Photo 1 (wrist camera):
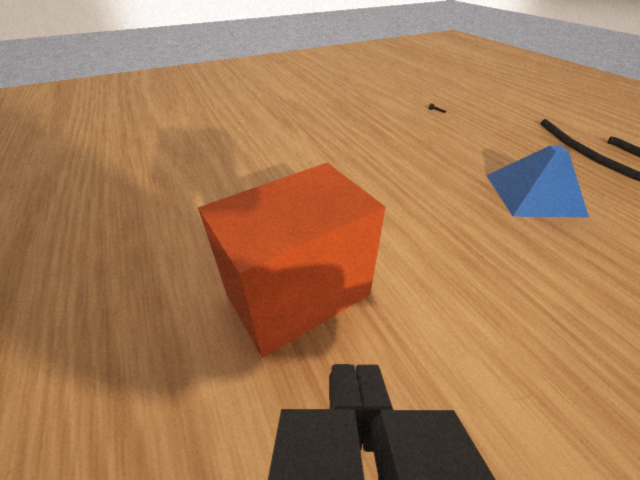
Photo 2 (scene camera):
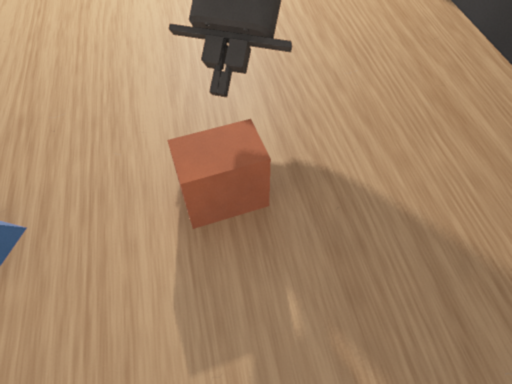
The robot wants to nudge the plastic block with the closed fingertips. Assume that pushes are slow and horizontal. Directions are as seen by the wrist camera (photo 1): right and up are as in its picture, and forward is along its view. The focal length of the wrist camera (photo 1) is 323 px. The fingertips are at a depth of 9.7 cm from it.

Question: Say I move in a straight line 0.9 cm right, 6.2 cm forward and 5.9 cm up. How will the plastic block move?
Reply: It slides, and turns counterclockwise by about 25° (seen from above).
